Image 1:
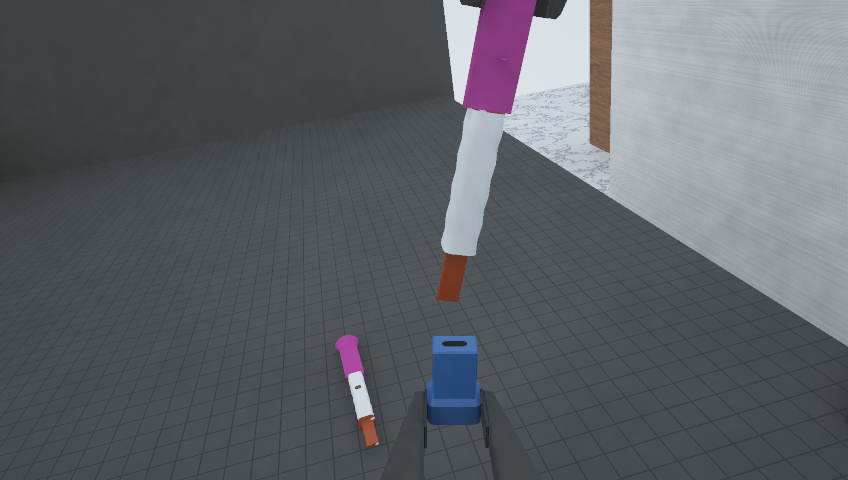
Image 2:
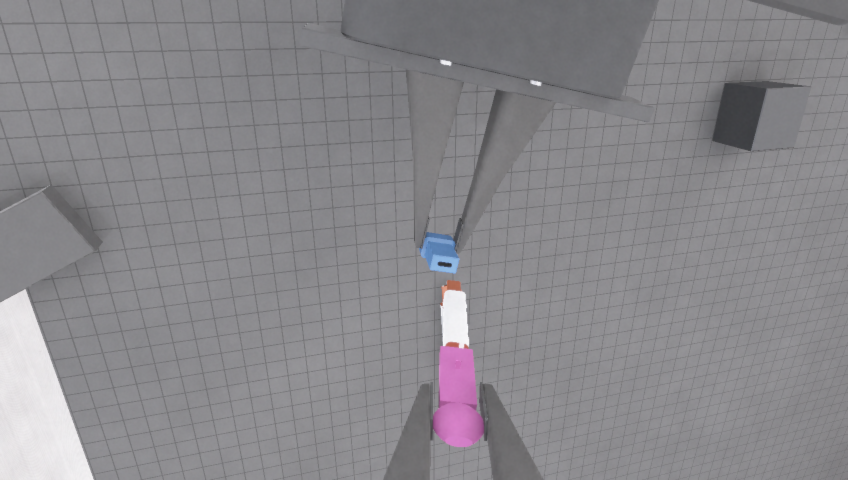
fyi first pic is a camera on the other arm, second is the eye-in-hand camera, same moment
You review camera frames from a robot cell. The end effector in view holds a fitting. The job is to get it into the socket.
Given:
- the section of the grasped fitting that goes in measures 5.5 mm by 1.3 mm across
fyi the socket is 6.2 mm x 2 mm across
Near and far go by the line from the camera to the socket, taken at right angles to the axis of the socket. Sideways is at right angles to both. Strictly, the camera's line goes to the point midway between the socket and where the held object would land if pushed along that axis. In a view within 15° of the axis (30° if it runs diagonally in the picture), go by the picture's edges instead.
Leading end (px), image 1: (447, 299)
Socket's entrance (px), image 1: (454, 343)
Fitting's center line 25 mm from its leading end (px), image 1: (467, 203)
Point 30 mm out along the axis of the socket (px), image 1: (456, 236)
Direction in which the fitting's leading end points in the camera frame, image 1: [-0.16, 0.90, 0.40]
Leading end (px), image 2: (453, 282)
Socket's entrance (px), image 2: (444, 264)
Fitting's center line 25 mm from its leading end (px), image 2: (454, 315)
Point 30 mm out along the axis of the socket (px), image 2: (460, 299)
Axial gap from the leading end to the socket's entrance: 11.8 mm
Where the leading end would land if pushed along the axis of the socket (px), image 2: (448, 269)
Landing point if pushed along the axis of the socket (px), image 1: (446, 338)
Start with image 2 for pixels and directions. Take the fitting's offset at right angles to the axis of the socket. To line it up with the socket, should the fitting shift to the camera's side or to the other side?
the camera's side
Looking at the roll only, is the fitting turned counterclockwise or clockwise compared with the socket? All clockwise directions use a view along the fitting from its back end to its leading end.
Counterclockwise
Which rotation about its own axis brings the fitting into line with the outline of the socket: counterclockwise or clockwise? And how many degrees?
6° clockwise
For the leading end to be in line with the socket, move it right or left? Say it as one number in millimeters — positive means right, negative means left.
-0.4
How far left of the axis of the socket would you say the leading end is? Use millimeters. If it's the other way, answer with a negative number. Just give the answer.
-0.4
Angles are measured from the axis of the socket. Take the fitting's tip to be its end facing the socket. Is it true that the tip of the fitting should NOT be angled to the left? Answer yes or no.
no
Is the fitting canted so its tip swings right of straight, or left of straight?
Right
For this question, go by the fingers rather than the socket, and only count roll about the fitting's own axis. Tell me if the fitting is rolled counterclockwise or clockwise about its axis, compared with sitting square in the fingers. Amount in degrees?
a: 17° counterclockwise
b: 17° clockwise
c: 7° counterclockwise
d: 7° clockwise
d
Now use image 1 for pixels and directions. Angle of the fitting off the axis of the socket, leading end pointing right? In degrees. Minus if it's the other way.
-10
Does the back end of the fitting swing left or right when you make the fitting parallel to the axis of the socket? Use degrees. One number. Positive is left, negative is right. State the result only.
+10
